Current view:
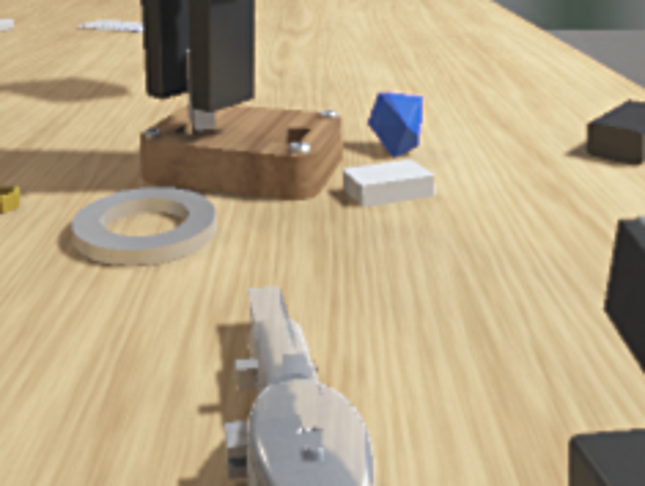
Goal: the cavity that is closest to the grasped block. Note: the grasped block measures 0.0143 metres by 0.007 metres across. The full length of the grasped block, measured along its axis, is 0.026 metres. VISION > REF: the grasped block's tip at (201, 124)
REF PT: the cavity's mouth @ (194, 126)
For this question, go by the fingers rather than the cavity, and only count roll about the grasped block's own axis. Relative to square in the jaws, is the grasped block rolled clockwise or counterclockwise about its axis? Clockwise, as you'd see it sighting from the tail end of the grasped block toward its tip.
clockwise

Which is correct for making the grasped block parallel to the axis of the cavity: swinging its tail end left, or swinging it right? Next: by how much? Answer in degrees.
0.0 deg

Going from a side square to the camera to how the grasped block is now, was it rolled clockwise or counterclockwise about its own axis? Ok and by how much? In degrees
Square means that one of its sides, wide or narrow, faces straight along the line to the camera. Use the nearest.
Unclear from this view: somewhere between 9.0 deg clockwise and 24.0 deg counterclockwise. A closer look or another angle would help.

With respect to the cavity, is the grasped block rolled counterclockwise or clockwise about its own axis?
counterclockwise

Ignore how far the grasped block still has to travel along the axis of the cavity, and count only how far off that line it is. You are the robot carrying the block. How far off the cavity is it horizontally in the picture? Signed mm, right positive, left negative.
+2.7 mm

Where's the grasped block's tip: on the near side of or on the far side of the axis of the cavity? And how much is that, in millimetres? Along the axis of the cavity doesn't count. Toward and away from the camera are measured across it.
Hard to tell from this view: probably between 10.0 mm to the near side and 4.0 mm to the far side. A closer look or another angle would help.

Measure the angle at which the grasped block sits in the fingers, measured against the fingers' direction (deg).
0.0 deg

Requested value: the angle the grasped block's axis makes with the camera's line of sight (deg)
72.8 deg

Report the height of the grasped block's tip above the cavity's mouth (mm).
1.8 mm

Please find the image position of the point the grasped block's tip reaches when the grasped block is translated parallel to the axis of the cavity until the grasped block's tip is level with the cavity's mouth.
(201, 129)
